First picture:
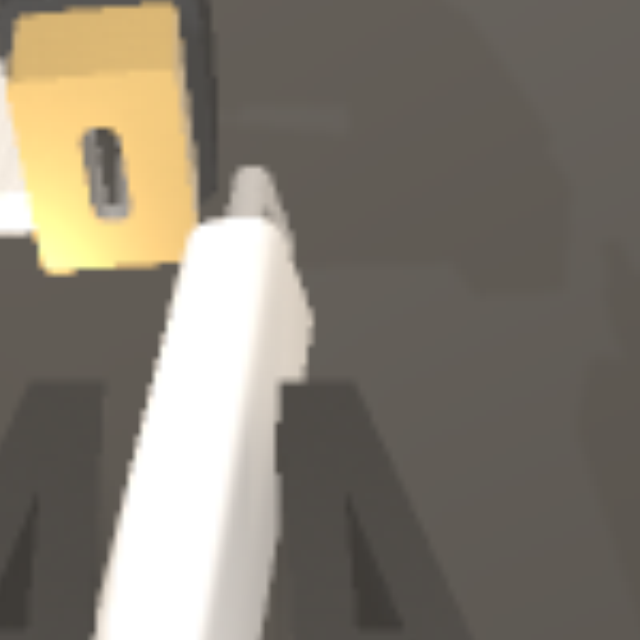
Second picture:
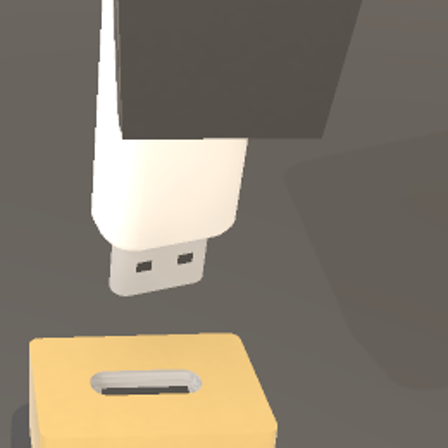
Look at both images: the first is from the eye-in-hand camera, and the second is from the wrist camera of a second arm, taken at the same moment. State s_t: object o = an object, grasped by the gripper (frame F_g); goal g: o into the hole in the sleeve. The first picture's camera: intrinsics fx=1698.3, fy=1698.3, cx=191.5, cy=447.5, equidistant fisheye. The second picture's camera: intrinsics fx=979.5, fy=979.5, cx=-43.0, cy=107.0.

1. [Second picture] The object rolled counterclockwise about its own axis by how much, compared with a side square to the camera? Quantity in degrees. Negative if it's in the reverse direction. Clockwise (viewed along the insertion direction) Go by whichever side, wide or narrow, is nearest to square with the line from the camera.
27
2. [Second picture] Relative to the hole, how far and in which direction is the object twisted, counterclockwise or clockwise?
It's twisted 12° counterclockwise.
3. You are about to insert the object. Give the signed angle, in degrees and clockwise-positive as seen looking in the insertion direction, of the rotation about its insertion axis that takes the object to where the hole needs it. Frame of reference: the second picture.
+12°
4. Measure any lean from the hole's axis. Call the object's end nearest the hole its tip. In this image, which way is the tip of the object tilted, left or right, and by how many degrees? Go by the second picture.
Left, 2 degrees
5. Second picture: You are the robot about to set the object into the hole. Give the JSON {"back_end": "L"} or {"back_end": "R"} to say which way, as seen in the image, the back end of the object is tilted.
{"back_end": "R"}
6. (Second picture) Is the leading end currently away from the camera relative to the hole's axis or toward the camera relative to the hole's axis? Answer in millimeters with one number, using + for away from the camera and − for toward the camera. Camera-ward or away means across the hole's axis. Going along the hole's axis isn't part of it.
11.1
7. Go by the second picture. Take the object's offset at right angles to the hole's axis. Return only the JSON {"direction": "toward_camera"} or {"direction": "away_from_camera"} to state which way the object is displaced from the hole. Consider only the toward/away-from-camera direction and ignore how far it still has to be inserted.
{"direction": "away_from_camera"}
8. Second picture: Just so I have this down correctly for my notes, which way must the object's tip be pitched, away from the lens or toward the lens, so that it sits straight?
Toward
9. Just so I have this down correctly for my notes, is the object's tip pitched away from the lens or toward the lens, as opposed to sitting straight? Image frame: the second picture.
Away
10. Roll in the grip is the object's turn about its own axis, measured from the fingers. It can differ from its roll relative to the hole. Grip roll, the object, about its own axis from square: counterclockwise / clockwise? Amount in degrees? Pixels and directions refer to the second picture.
counterclockwise, 18 degrees
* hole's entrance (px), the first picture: (106, 175)
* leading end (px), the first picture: (265, 209)
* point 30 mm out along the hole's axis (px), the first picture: (88, 511)
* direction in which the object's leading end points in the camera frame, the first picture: [0.16, -0.74, 0.65]
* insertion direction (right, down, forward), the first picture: [0.00, -0.75, 0.66]
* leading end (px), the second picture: (155, 281)
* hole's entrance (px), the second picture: (145, 382)
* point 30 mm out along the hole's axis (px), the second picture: (170, 11)
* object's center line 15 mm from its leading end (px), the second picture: (170, 140)
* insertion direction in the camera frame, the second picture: [0.03, 0.91, 0.41]
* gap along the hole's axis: 1.7 mm
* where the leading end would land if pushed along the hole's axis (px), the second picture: (154, 298)
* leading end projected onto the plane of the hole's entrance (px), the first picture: (264, 193)
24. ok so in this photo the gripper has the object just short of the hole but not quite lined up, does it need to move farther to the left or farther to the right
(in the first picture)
farther to the left
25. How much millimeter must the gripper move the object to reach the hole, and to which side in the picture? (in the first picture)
11.0 mm to the left
